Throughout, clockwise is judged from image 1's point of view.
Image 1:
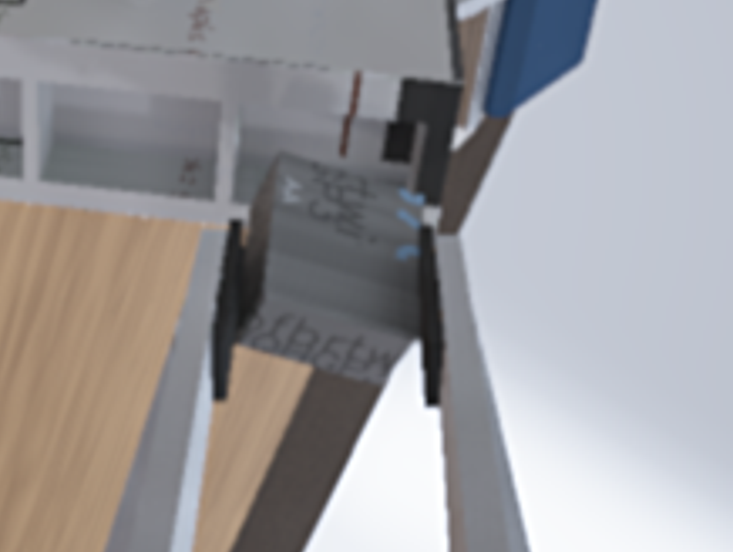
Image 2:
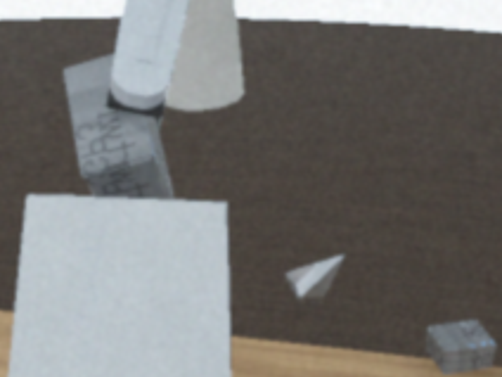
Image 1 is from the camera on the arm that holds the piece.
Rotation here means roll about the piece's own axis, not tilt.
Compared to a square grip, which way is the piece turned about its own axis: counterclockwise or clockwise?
clockwise
